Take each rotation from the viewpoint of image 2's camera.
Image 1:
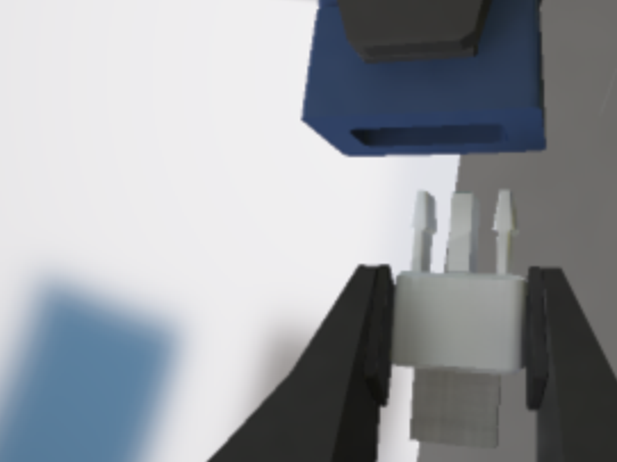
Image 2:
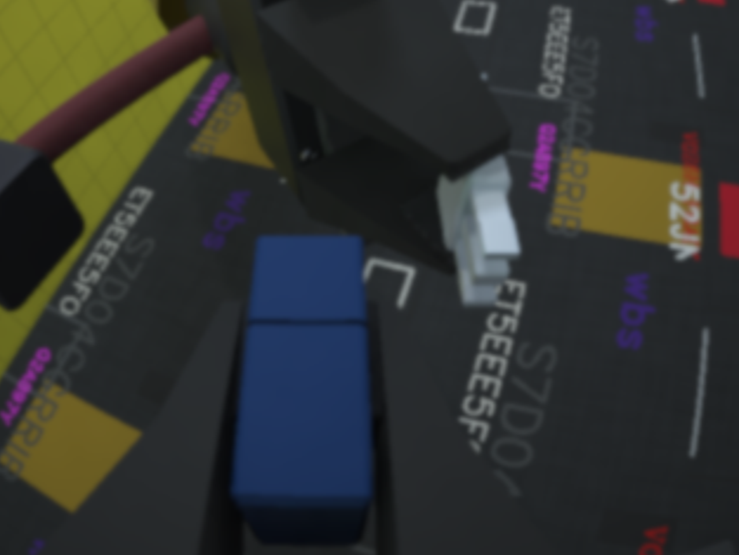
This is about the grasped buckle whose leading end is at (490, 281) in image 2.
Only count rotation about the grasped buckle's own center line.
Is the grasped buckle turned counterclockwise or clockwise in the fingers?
clockwise

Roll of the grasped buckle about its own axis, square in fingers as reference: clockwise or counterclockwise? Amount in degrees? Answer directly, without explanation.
12° clockwise
